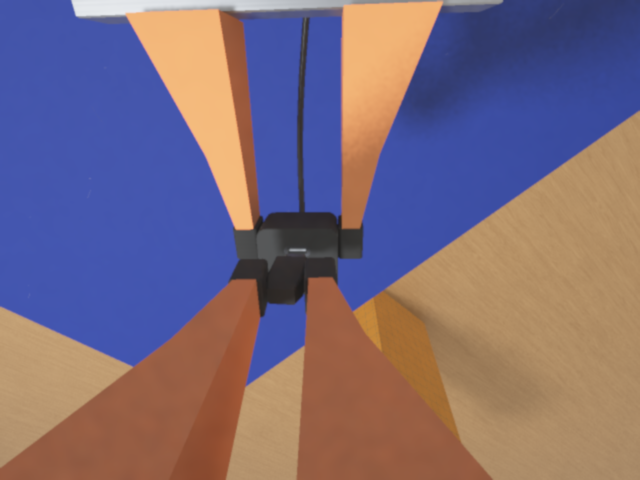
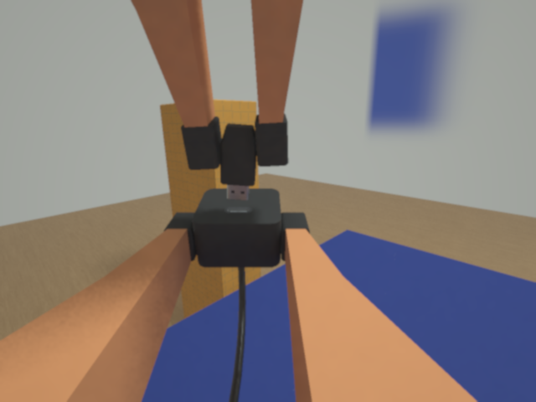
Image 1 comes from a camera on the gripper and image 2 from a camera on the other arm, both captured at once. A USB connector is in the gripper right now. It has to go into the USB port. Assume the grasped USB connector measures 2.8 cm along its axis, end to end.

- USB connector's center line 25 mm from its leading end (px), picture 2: (239, 133)
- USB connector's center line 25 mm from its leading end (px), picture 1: (282, 292)

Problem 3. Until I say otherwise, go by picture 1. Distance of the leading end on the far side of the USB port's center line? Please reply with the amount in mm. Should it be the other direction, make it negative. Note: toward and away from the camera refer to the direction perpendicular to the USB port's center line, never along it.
0
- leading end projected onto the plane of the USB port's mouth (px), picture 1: (297, 250)
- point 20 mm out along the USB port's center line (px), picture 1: (291, 275)
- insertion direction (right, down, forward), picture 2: [0.00, 0.90, 0.44]
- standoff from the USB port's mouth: 5 mm
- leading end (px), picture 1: (296, 256)
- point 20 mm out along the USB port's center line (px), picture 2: (235, 161)
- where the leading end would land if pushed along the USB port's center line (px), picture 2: (238, 210)

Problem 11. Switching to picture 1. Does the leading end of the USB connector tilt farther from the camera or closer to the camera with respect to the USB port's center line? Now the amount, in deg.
closer, 3°

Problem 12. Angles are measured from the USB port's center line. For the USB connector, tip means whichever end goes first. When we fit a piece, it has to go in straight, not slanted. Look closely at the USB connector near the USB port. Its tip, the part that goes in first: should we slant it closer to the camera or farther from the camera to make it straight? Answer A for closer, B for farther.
B
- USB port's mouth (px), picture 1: (297, 251)
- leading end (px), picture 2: (237, 198)
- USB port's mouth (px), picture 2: (238, 210)

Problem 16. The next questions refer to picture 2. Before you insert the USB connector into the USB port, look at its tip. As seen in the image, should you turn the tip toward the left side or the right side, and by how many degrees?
The right side, 4 degrees
